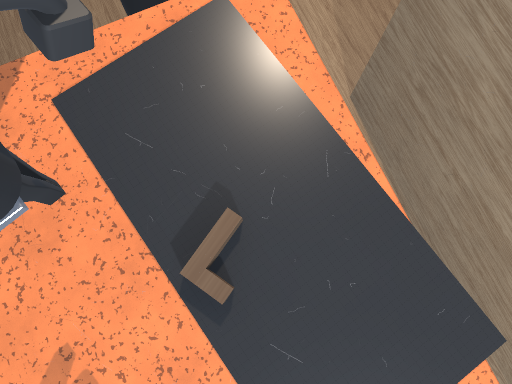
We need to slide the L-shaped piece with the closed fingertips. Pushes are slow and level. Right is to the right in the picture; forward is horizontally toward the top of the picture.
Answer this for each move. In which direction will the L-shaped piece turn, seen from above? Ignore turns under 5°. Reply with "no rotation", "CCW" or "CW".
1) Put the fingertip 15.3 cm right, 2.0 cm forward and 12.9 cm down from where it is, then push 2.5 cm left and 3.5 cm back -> no rotation
